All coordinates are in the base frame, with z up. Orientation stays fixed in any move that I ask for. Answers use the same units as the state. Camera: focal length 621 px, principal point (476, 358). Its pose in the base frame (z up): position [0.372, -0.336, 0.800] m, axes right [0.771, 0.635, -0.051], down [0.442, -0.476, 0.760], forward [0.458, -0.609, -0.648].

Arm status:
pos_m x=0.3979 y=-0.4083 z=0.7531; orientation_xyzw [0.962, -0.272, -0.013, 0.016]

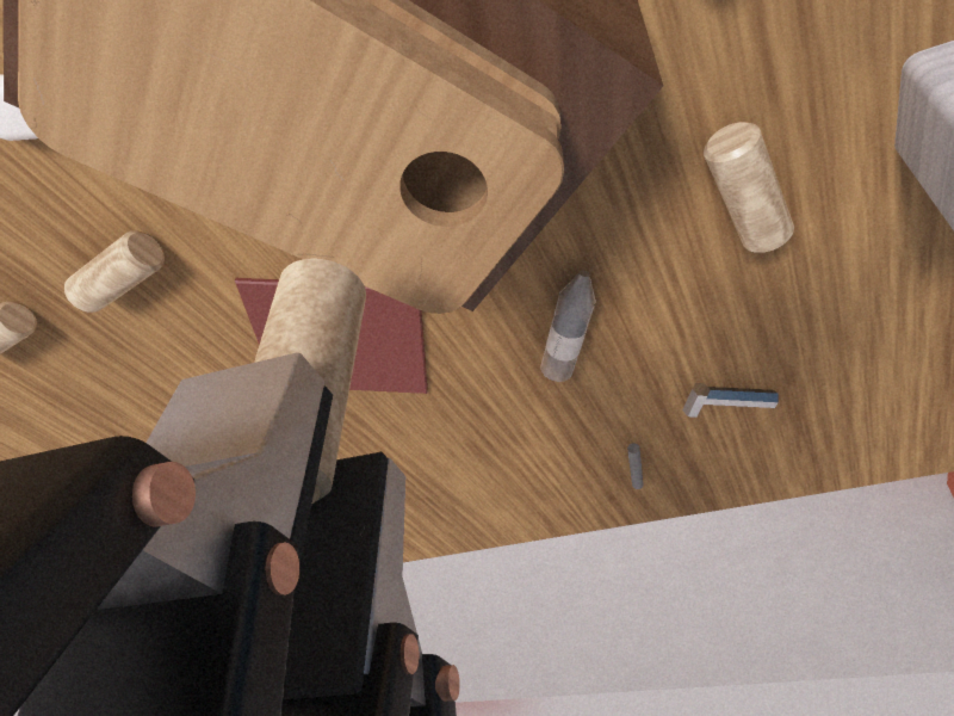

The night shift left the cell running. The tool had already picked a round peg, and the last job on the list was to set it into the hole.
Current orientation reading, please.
[0.962, -0.272, -0.013, 0.016]

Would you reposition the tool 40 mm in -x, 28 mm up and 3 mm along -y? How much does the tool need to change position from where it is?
x=-0.0400 y=-0.0030 z=0.0280
